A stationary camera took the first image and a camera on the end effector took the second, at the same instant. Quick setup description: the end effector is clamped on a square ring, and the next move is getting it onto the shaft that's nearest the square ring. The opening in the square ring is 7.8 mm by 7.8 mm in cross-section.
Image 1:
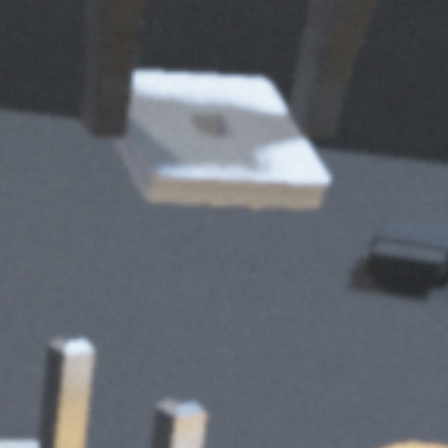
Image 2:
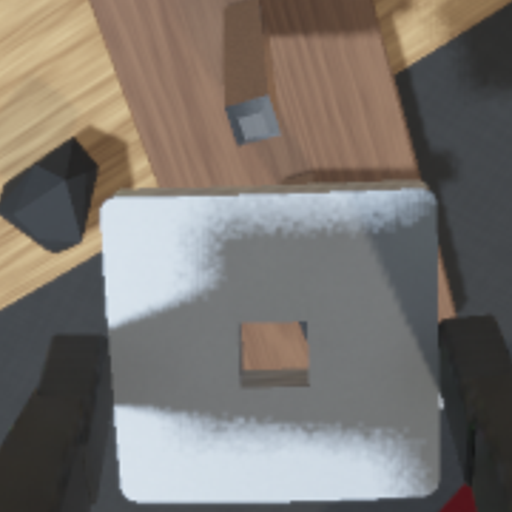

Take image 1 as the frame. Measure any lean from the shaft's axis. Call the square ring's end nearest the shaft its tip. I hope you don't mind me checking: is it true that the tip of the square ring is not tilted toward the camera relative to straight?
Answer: Yes
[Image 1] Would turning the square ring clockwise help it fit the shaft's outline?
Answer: No.
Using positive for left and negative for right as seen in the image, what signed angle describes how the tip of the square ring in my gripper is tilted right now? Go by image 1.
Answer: 12°
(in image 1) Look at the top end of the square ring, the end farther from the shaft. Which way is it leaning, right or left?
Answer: Right
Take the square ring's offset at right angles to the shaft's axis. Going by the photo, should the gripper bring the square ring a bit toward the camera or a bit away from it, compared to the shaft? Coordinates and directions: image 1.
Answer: A bit toward the camera, 2.3 mm.
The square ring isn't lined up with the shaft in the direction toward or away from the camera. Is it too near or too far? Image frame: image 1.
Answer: Too far
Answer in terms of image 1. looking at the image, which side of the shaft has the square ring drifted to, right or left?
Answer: left
